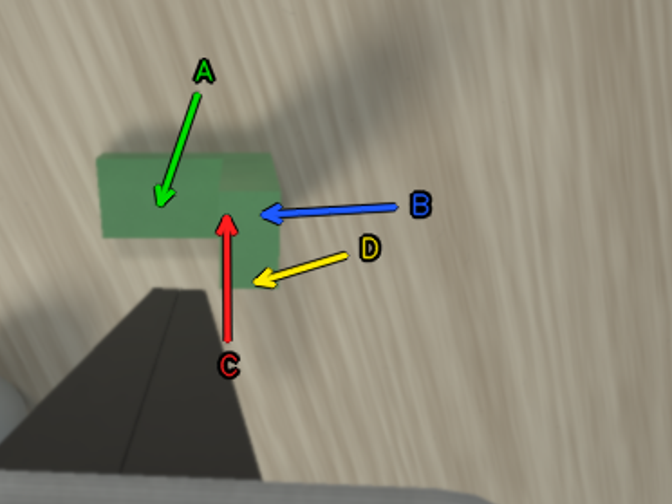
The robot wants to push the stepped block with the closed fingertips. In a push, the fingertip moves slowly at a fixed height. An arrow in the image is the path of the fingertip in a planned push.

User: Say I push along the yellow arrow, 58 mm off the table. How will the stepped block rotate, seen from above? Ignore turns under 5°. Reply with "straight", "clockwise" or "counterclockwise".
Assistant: clockwise
